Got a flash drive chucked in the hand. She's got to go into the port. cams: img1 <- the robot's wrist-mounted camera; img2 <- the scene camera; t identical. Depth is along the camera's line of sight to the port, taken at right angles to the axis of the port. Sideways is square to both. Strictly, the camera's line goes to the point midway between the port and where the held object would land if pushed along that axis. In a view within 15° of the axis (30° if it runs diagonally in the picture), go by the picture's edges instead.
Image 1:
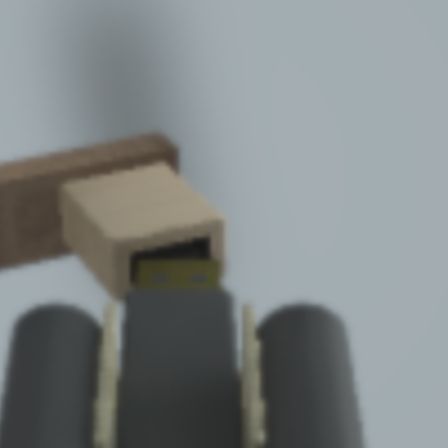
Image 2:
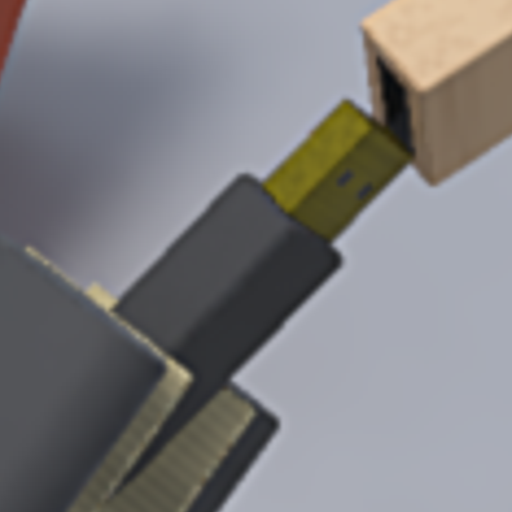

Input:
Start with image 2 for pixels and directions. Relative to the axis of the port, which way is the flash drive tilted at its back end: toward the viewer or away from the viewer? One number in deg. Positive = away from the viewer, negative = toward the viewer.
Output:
20

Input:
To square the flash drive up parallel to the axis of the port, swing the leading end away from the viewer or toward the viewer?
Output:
Away

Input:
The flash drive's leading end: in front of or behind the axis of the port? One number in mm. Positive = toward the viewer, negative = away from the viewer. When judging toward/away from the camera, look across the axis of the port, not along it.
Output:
0.6

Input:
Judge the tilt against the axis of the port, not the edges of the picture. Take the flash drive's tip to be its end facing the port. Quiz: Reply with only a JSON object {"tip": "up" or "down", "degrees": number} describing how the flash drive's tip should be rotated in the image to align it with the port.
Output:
{"tip": "down", "degrees": 12}

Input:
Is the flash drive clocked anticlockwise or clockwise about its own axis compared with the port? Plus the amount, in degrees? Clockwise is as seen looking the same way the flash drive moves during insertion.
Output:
Clockwise, 2°

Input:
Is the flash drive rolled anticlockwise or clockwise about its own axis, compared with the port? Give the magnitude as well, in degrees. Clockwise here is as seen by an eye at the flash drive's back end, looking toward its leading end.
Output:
Clockwise, 2°
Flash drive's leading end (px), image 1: (179, 273)
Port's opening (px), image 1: (171, 260)
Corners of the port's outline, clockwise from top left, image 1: (128, 253), (210, 234), (212, 267), (130, 286)
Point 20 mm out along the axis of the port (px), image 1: (230, 321)
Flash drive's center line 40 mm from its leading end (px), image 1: (179, 439)
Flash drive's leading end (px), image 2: (381, 127)
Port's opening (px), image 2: (396, 107)
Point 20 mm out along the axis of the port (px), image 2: (230, 217)
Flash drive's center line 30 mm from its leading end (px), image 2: (170, 345)
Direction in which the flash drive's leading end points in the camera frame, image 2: [0.71, -0.67, -0.22]
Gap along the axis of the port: 2.5 mm
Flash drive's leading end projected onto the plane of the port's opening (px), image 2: (401, 113)
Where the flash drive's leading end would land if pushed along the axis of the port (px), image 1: (172, 266)
